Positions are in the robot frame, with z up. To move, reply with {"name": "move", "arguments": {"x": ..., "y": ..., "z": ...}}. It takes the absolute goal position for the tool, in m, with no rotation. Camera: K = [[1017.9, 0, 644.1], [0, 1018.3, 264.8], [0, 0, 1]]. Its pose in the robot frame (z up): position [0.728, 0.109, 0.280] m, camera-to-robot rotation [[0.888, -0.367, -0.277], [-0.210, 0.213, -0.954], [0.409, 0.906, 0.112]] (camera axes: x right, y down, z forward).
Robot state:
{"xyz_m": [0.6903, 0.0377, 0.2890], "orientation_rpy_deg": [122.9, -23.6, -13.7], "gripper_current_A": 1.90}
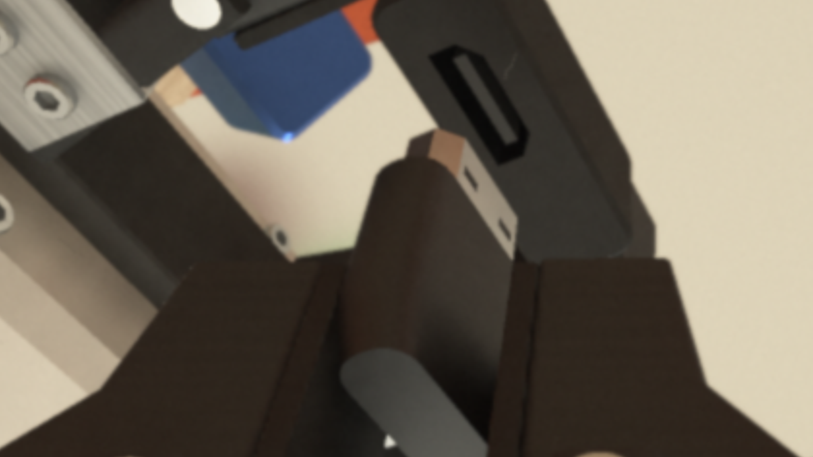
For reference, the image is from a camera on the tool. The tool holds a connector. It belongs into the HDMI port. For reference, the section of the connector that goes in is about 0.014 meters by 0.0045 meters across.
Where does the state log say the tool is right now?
[0.6903, 0.0377, 0.2890]
